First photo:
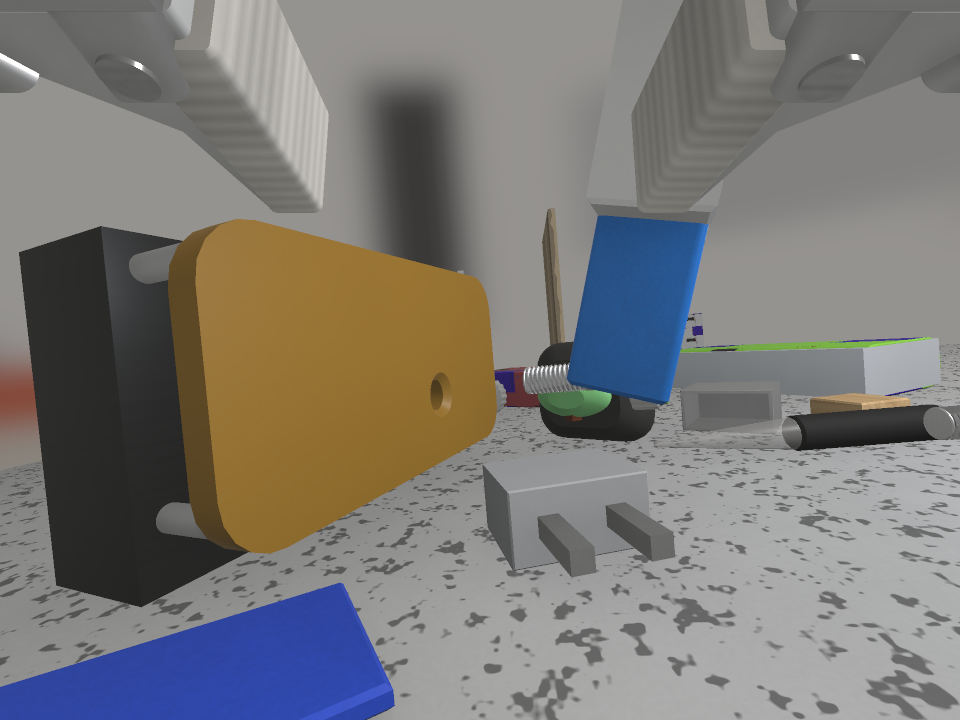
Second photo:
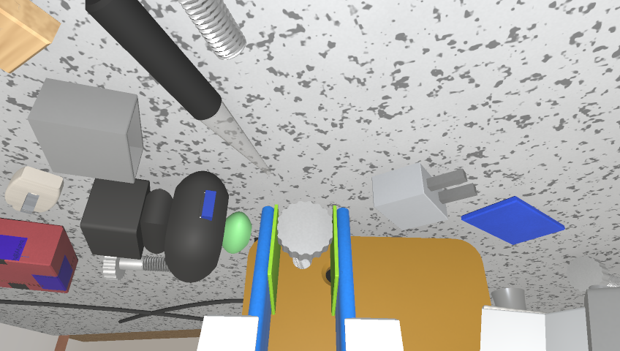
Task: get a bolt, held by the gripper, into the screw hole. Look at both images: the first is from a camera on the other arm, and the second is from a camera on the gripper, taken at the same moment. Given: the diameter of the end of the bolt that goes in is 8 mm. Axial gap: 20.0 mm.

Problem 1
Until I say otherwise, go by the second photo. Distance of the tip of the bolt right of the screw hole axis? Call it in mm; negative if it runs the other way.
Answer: -14.2
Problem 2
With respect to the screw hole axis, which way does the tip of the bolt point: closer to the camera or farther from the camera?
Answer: farther
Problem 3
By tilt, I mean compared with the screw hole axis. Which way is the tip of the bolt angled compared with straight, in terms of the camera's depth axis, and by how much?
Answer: Away from the camera, 2°
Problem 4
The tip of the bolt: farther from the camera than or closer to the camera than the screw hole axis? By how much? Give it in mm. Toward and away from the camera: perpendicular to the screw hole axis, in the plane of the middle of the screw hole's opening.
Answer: 2.7 mm closer
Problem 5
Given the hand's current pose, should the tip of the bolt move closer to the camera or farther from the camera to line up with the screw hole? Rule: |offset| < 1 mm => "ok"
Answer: farther
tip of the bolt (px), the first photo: (527, 380)
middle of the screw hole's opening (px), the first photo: (441, 394)
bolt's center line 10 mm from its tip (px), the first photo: (561, 378)
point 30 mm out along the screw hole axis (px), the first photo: (548, 390)
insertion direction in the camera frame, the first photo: [-0.91, 0.06, 0.40]
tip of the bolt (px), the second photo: (302, 259)
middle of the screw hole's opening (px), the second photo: (335, 273)
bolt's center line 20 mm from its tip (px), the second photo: (304, 242)
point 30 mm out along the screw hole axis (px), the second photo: (340, 248)
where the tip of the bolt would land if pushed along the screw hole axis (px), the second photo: (302, 275)
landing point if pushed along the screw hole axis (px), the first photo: (464, 383)
